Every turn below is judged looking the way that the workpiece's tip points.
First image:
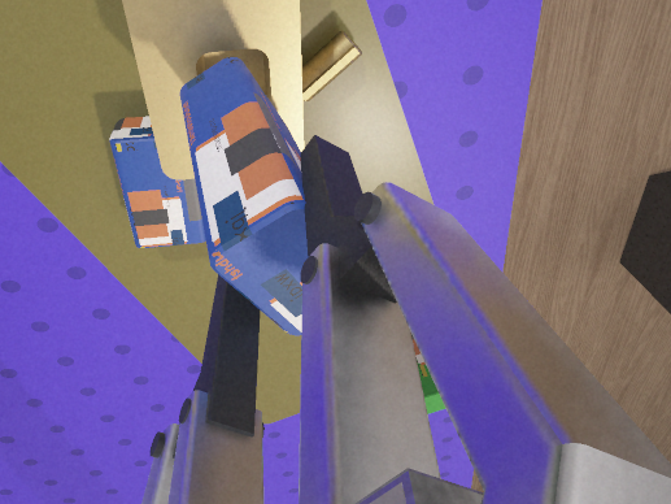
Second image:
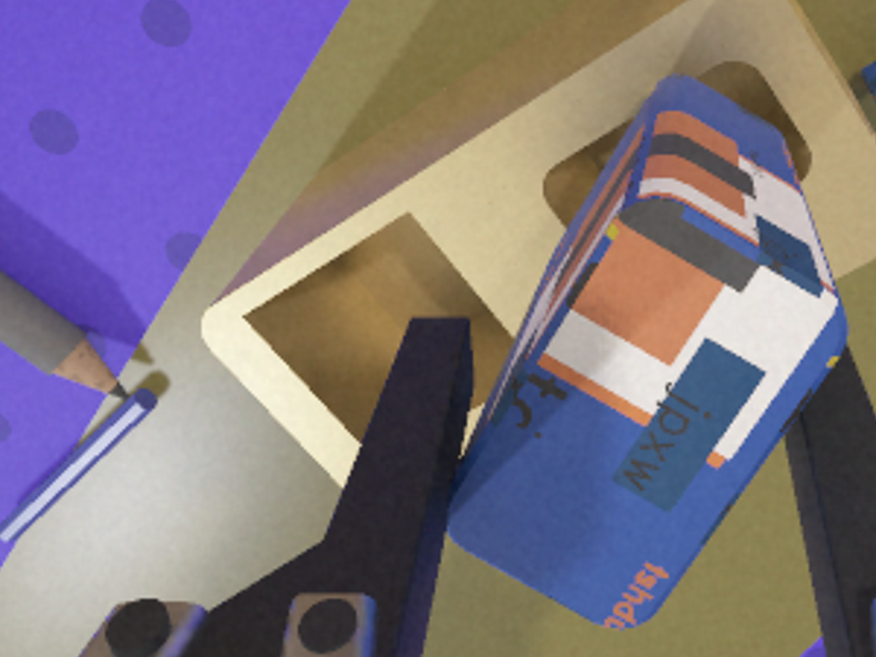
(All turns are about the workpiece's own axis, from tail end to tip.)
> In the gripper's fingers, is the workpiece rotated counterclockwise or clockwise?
Clockwise
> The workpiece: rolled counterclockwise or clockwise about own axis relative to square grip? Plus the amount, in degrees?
30.5° clockwise
